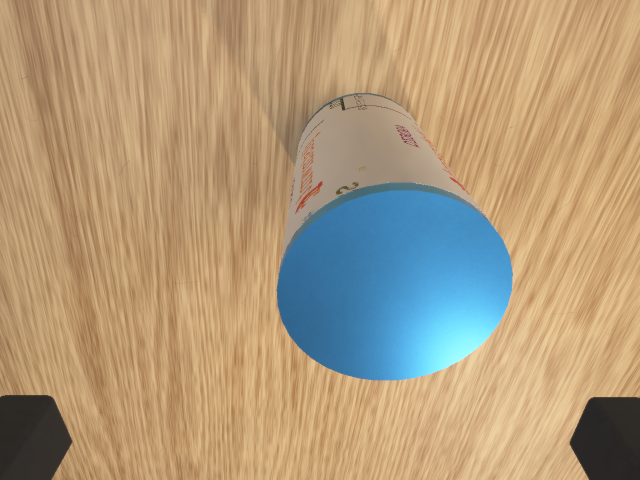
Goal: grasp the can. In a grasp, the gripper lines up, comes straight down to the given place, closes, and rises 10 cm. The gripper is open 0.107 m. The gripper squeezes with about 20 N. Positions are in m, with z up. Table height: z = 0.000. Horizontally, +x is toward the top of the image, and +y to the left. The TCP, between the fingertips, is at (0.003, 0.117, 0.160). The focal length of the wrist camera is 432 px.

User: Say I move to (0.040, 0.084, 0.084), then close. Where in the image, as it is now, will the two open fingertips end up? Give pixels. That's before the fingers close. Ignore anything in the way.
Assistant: (259, 139) and (592, 140)

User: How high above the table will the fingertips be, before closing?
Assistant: 0.084 m

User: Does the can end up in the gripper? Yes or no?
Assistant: No

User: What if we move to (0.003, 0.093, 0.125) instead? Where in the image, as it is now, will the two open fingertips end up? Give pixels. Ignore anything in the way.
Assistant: (217, 312) and (599, 313)

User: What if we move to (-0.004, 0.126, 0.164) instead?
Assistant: (26, 453) and (535, 455)

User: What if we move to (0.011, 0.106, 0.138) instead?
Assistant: (147, 319) and (587, 320)
